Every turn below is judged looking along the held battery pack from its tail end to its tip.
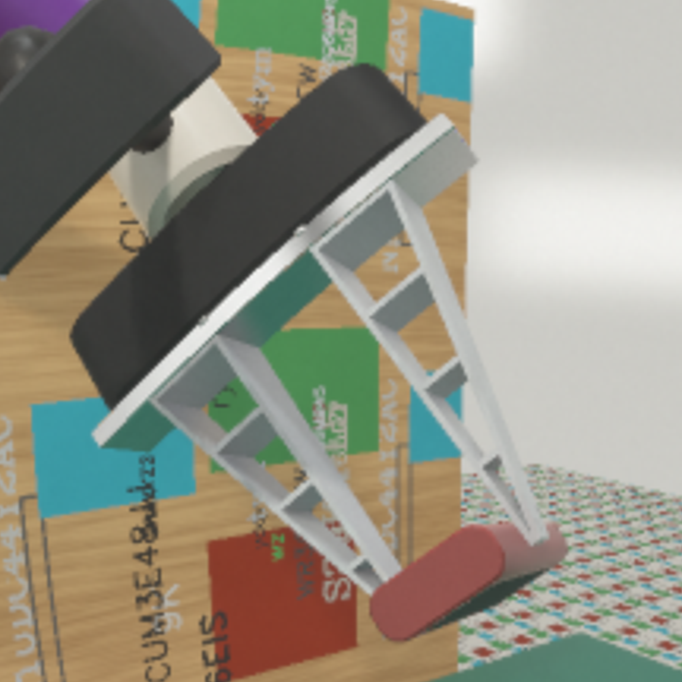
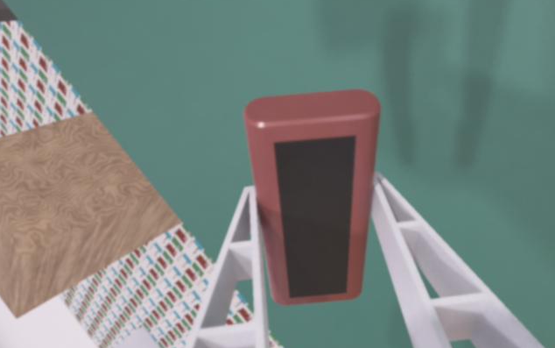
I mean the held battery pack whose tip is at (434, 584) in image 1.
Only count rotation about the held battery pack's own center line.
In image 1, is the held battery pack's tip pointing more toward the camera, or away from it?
toward
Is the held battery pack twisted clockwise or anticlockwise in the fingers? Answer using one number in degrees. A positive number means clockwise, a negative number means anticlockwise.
-2
